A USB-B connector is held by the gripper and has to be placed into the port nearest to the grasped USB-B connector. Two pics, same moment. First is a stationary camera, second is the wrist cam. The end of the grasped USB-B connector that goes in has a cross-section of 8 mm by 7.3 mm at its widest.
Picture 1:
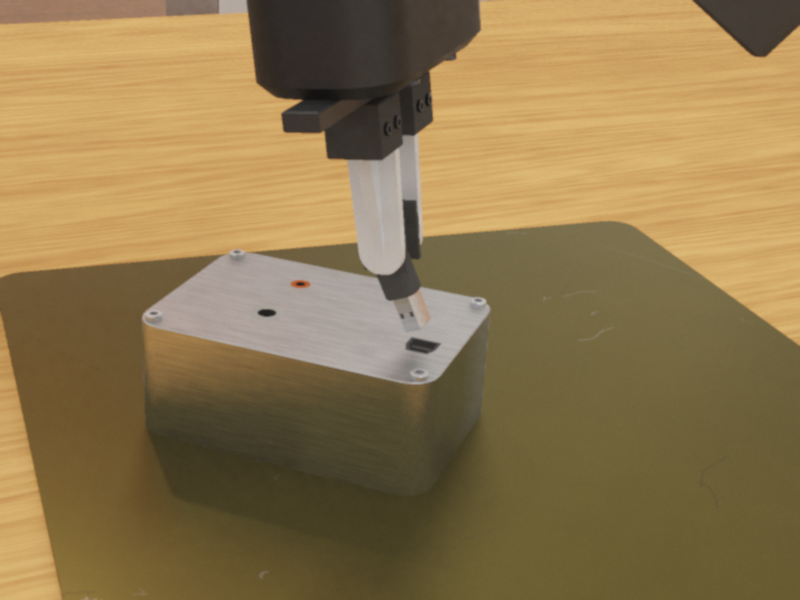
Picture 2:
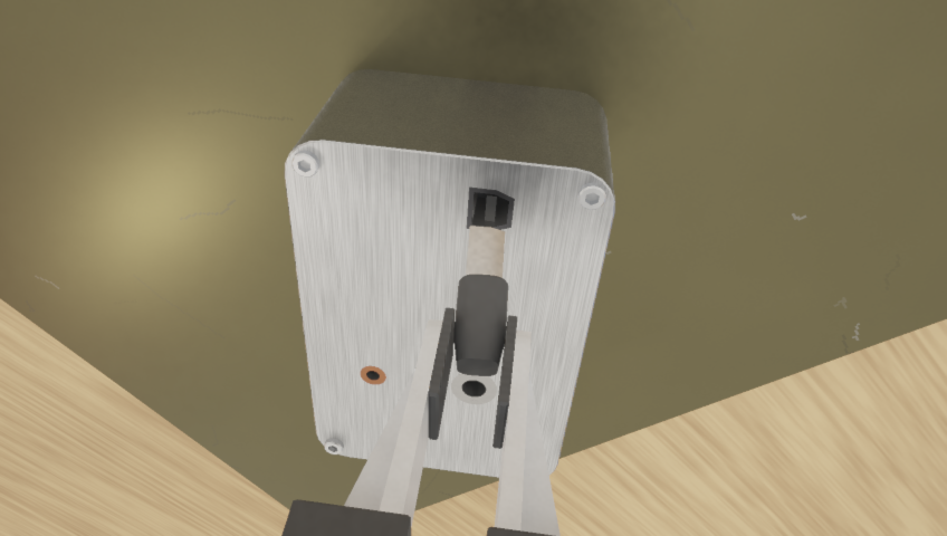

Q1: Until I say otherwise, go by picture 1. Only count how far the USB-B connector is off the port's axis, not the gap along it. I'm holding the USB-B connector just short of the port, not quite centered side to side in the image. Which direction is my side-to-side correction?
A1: Rightward.

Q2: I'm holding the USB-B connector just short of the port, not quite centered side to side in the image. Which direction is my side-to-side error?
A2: Leftward.

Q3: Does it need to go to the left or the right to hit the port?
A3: right

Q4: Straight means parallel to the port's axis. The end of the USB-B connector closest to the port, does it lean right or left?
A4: It leans right.

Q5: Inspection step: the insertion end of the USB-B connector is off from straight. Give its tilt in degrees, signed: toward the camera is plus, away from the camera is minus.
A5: 4.5°

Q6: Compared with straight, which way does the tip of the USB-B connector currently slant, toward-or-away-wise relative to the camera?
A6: Toward the camera
